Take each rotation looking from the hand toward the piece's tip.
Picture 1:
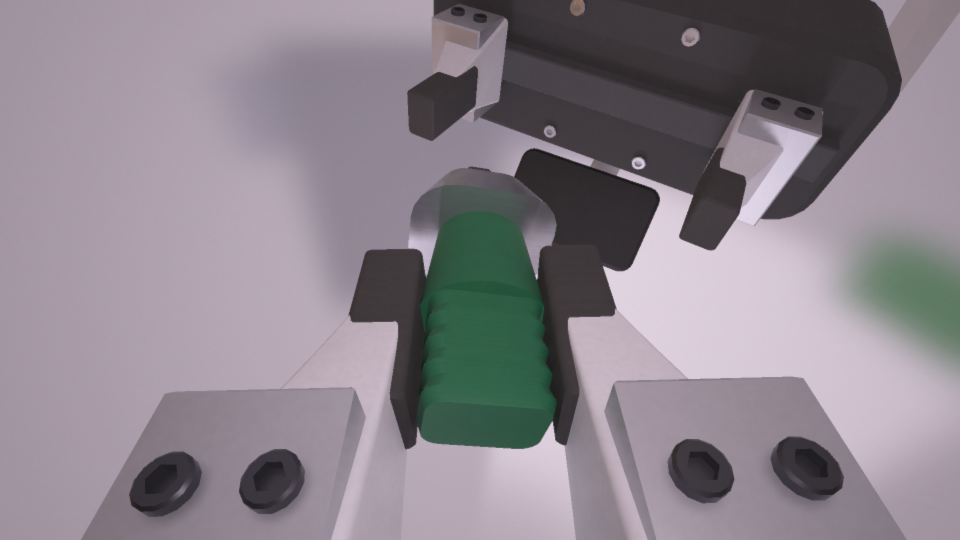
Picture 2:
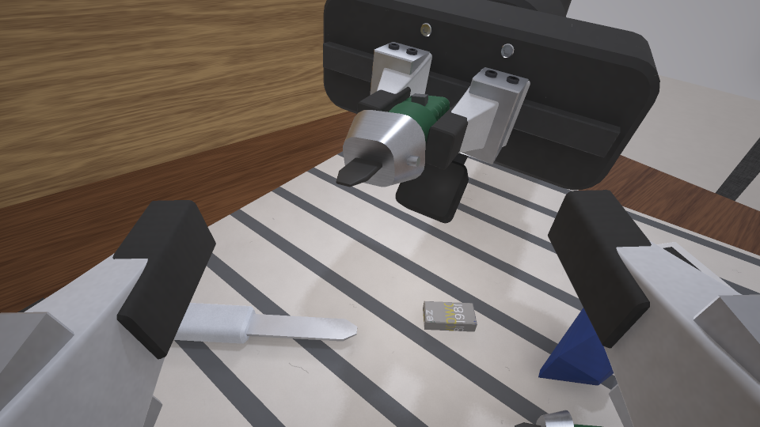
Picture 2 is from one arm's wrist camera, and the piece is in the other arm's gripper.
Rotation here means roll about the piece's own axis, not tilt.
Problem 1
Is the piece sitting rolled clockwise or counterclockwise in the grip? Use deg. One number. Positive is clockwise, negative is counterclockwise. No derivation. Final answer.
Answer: 11.1
